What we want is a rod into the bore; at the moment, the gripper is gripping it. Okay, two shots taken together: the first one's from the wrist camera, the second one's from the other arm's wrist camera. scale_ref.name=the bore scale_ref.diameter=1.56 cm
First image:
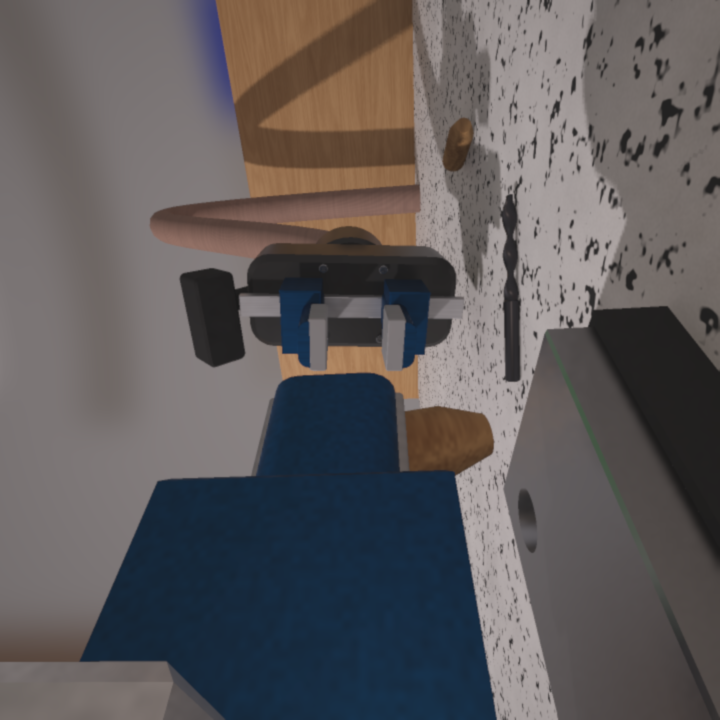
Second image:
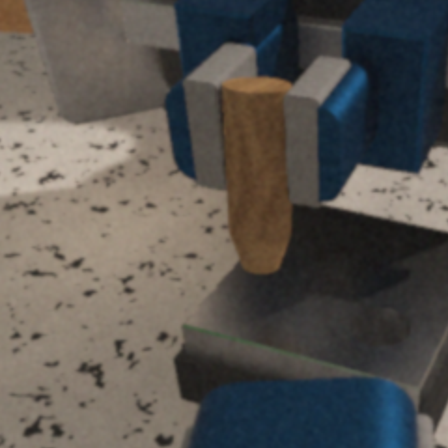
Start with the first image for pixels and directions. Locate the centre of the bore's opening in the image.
(527, 519)

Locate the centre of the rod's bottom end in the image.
(485, 434)

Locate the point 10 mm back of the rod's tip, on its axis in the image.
(439, 442)

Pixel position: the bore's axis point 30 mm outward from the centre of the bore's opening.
(406, 522)

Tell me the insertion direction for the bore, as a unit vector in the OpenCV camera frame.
[1.00, -0.05, -0.06]

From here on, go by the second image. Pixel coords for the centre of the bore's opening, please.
(380, 326)

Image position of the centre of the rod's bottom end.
(260, 266)

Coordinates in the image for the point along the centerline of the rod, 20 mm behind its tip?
(259, 186)

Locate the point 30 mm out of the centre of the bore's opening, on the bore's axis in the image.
(385, 223)

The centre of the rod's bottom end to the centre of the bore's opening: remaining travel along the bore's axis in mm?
12.9 mm

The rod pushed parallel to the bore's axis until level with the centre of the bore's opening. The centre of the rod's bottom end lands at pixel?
(264, 307)

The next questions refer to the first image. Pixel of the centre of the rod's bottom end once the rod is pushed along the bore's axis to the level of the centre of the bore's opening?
(547, 431)

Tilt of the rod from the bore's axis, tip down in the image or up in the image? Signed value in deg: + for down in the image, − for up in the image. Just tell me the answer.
-8

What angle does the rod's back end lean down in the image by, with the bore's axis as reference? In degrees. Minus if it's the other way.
8

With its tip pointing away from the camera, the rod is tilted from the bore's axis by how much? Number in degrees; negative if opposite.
7

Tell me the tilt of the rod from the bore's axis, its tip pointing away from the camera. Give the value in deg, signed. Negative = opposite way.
7

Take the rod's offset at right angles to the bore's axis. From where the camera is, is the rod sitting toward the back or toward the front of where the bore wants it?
front

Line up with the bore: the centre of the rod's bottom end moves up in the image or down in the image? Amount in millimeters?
19.2 mm down
